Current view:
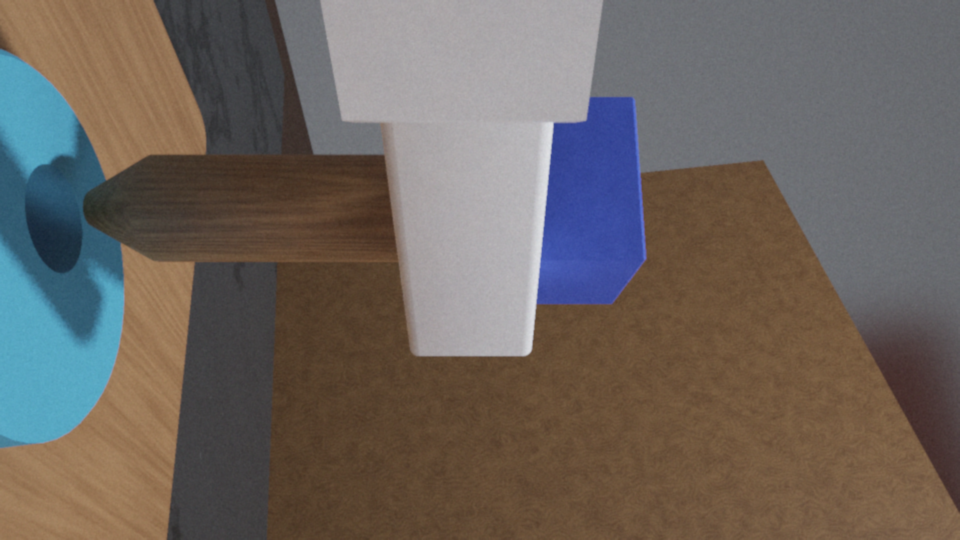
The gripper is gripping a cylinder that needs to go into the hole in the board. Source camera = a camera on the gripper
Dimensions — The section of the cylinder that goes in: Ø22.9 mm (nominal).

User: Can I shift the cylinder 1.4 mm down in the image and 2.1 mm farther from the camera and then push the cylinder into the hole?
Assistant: Not yet. That move goes the wrong way. Tilt the cylinder's tail end 6° up in the image and 6° farther from the camera, pivoting on its tip. Shift the cylinder 1.4 mm down in the image and 2.1 mm closer to the camera. Then guide it straight in.
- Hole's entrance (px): (55, 219)
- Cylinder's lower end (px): (92, 208)
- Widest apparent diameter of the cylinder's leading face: 37 px
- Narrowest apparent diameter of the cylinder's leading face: 20 px
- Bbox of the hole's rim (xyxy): [24, 164, 82, 273]
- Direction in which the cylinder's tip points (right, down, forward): [-1.00, 0.00, 0.00]
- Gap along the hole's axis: 6.9 mm
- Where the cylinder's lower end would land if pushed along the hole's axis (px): (59, 211)
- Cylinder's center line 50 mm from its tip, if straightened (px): (328, 184)
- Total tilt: 8°
